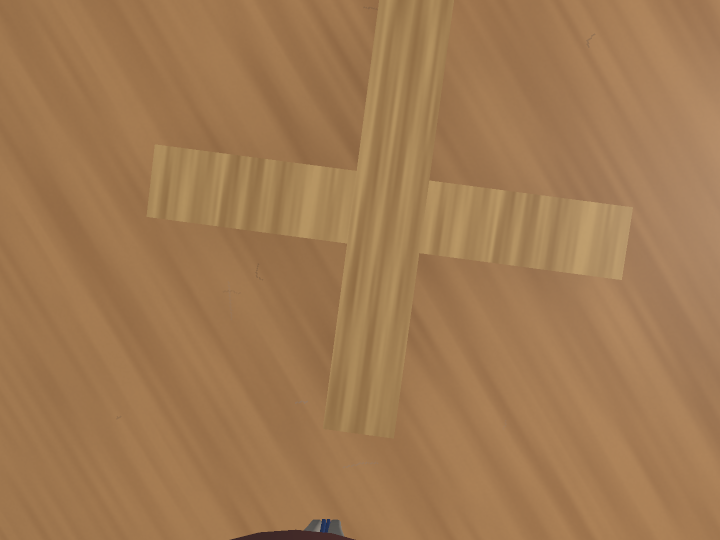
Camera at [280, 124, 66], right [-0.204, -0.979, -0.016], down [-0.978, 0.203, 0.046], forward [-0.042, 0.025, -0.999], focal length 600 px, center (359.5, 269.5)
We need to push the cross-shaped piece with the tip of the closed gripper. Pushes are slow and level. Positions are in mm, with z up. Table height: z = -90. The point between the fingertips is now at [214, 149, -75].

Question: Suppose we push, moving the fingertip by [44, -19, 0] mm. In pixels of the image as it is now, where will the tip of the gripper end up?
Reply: [365, 337]

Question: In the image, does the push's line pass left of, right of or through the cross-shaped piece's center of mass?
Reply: Through it

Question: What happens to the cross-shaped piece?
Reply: It slides along with almost no turn.
